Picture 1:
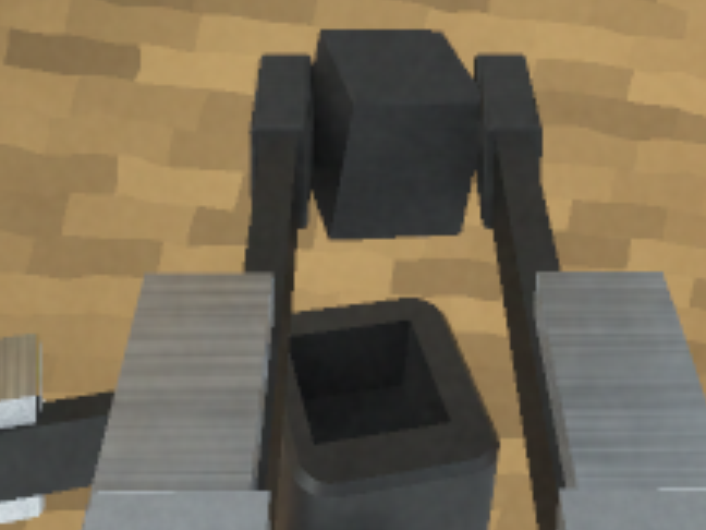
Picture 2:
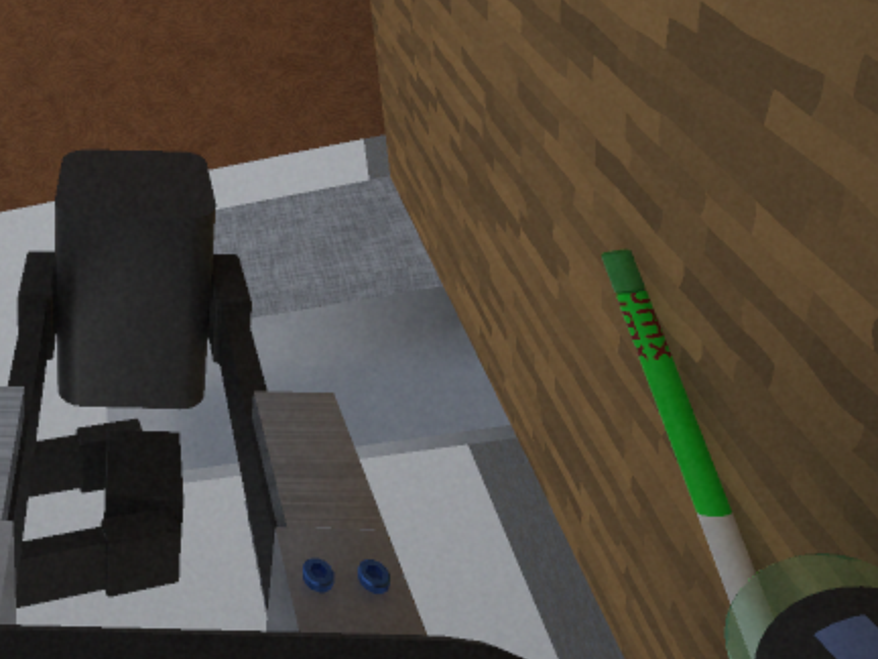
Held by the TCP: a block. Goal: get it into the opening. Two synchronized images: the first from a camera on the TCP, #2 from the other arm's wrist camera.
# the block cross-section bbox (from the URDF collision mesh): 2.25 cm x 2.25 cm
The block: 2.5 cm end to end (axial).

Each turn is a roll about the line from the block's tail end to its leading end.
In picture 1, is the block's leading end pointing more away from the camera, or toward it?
away

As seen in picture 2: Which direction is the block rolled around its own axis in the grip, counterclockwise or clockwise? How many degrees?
15.7° clockwise

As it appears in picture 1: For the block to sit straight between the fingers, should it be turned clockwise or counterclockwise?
clockwise

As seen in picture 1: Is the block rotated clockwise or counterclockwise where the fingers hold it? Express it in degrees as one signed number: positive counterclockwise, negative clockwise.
15.7
